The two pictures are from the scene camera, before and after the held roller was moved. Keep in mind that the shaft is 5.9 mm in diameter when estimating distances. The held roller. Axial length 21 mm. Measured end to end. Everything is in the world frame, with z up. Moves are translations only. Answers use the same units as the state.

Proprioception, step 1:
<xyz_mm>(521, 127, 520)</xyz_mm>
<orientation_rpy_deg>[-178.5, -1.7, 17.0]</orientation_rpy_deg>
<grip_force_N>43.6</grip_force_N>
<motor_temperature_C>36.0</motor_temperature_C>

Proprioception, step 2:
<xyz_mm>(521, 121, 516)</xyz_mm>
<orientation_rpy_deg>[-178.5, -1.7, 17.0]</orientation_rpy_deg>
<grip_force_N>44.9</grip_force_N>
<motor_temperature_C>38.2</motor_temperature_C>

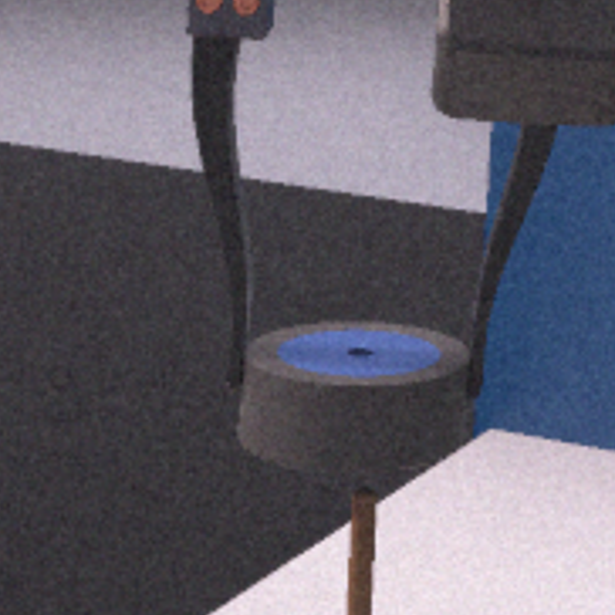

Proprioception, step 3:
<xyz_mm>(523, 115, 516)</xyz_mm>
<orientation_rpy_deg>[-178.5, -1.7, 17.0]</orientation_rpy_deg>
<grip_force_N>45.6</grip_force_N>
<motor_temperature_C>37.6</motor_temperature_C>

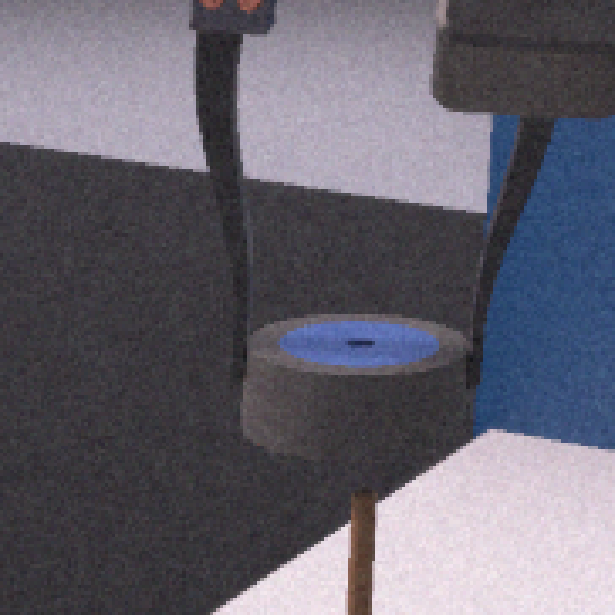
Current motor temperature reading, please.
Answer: 37.6 C
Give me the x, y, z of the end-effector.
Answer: (523, 115, 516)
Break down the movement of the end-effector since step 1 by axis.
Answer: (2, -12, -4)
